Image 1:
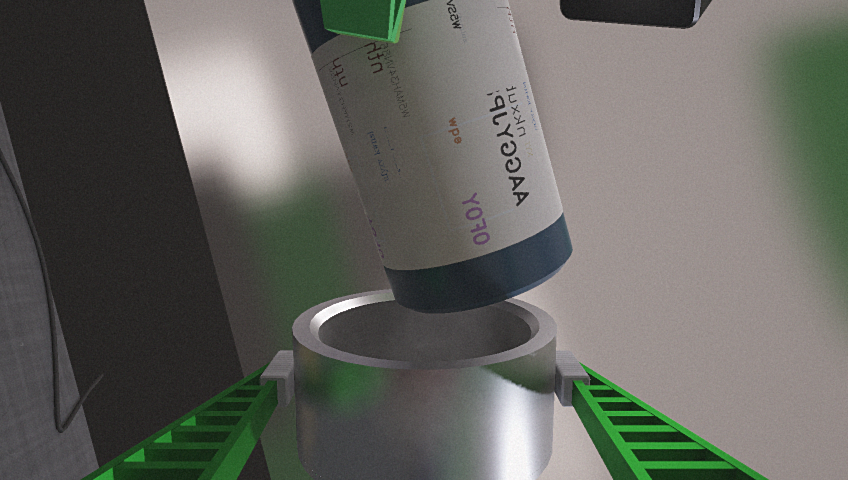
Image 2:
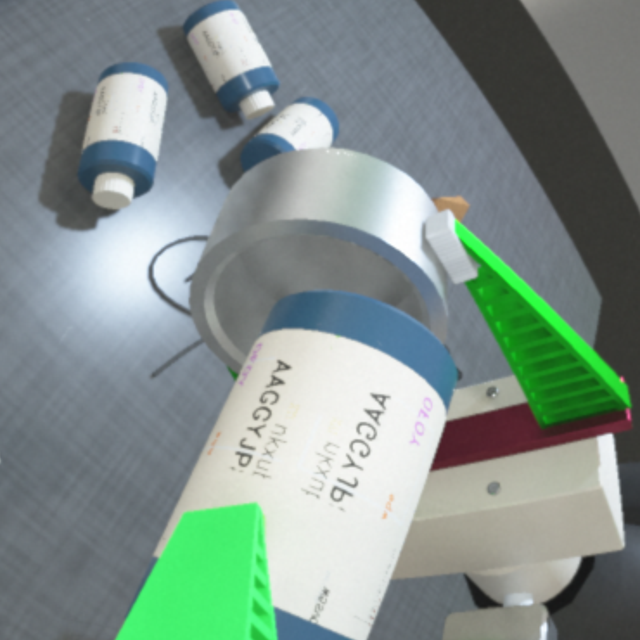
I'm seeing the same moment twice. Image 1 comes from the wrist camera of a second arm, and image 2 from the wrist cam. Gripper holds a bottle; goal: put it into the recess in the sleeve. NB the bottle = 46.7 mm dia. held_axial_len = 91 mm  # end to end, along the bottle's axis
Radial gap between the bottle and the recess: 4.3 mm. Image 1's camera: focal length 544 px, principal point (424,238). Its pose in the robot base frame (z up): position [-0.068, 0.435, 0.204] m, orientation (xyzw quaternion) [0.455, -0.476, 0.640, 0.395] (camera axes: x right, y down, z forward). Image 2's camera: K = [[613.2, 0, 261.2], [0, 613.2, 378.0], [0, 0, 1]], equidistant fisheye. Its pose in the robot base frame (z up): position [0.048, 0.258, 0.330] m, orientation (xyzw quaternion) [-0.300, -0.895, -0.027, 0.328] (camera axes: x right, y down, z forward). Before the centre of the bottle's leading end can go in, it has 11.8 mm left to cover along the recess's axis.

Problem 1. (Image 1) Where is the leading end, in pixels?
(483,275)

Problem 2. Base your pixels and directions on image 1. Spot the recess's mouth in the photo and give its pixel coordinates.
(424,319)

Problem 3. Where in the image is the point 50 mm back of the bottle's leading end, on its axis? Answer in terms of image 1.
(424,83)

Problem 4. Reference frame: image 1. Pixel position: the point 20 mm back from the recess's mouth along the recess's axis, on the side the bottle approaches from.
(424,243)

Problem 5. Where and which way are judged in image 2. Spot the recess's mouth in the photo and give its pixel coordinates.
(315,324)

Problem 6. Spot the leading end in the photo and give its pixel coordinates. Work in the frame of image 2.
(363,346)

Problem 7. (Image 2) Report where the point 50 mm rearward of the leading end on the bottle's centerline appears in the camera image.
(281,546)

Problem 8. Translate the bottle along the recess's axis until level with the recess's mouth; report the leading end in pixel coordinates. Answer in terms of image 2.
(368,310)

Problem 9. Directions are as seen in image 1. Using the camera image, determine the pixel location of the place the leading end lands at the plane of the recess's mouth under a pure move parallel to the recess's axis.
(482,320)

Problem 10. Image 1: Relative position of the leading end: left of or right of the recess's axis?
Right

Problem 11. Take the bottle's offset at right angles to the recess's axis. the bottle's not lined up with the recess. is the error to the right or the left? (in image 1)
to the right

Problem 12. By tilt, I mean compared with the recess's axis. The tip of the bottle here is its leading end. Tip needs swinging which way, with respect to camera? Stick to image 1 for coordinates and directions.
Toward the camera.

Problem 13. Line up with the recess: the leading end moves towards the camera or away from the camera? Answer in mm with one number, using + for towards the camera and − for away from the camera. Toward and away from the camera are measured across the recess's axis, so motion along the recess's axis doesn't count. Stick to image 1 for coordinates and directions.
-0.4
